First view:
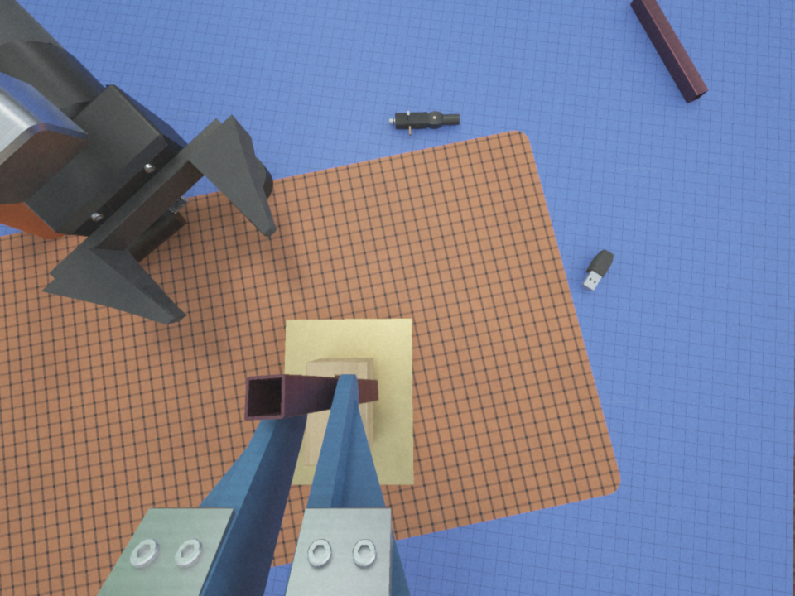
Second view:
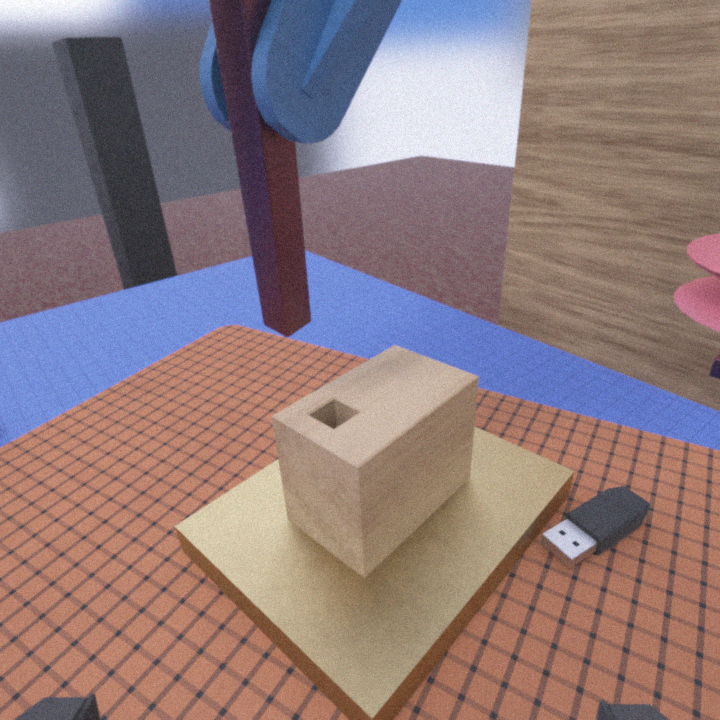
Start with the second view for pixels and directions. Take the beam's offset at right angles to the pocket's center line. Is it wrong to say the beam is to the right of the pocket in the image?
Yes

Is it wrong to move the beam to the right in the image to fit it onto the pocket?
No

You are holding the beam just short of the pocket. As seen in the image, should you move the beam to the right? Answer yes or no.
Yes

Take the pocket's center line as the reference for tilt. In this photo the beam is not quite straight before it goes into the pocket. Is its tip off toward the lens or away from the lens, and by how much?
Away from the lens, 12°

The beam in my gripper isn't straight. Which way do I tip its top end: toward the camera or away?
Away from the camera.

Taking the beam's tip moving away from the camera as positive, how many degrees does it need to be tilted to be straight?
-12°

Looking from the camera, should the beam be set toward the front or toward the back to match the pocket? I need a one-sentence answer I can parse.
It should be set toward the front.

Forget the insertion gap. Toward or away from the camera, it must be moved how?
Toward the camera

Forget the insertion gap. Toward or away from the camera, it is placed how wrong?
Too far away from the camera
